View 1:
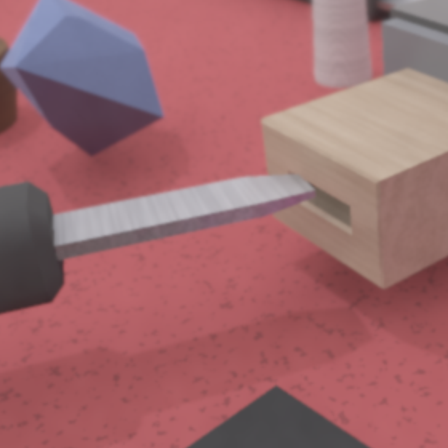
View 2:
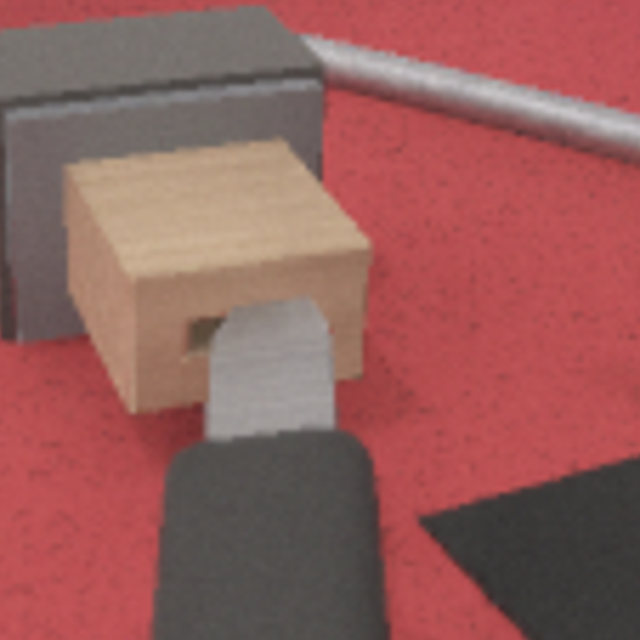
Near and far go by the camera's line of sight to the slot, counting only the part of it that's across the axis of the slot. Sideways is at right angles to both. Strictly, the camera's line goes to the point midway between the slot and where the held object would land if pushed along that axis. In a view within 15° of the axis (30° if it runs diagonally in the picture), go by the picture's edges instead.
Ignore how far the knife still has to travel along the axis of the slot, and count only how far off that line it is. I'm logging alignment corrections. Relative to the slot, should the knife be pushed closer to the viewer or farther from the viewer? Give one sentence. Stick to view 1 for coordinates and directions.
It should be pushed farther from the viewer.

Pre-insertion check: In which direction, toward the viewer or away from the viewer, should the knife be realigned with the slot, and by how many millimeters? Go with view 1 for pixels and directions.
Away from the viewer, 3.7 mm

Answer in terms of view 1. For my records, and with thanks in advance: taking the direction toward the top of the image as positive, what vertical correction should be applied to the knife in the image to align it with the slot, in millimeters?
-3.0 mm

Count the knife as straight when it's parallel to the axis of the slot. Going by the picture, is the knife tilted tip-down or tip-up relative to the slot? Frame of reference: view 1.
tip-down

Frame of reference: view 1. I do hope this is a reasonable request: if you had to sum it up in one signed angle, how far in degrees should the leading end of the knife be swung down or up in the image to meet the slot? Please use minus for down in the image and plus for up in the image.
+11°

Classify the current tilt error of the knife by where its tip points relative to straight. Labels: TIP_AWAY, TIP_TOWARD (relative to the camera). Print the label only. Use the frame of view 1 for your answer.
TIP_TOWARD
